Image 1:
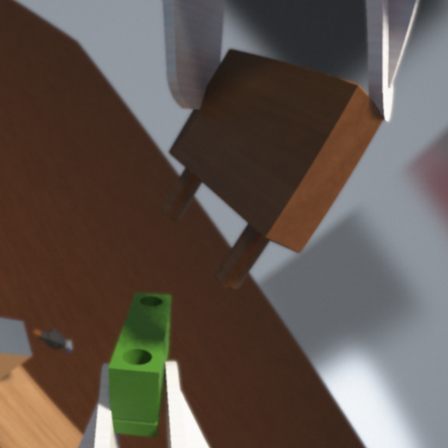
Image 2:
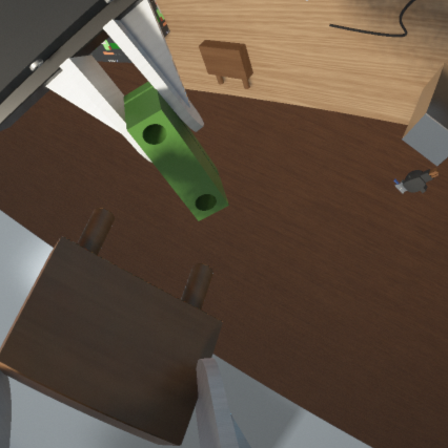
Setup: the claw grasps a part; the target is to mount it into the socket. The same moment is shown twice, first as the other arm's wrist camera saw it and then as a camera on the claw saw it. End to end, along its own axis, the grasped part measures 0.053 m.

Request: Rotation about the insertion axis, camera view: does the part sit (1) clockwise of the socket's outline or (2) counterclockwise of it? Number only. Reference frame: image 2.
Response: 2

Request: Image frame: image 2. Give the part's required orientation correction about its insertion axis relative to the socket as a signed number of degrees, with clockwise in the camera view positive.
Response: 31°

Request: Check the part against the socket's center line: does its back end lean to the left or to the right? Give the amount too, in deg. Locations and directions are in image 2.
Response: 26 deg left

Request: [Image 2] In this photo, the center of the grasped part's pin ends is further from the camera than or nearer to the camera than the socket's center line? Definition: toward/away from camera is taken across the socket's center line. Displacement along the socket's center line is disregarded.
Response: further

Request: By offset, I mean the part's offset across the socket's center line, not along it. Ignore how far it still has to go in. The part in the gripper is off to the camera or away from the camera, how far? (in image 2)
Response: Away from the camera, 4.5 mm.

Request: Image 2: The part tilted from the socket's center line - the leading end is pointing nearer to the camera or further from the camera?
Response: nearer

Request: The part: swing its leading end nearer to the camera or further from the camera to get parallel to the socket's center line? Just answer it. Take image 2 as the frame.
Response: further

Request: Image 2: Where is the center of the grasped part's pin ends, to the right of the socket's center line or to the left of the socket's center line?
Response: left

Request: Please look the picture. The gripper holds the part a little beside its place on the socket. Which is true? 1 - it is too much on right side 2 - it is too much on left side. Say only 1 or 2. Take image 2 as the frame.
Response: 2

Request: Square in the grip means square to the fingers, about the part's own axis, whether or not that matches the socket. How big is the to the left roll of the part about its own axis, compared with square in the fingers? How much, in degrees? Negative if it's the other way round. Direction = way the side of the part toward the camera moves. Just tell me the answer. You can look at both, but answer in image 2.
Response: -22
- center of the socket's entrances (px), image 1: [145, 325]
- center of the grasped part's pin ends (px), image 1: [194, 245]
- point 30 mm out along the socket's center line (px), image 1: [147, 228]
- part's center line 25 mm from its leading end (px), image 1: [243, 166]
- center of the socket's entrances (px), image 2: [181, 170]
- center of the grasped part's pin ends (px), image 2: [155, 241]
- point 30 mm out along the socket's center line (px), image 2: [196, 232]
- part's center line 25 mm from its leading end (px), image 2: [124, 315]
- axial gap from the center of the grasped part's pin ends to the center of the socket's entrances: 26.2 mm
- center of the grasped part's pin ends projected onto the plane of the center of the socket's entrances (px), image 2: [148, 187]
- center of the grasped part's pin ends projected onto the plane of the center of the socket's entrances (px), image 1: [188, 329]

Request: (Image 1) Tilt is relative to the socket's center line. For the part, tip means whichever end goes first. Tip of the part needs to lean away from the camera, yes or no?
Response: No
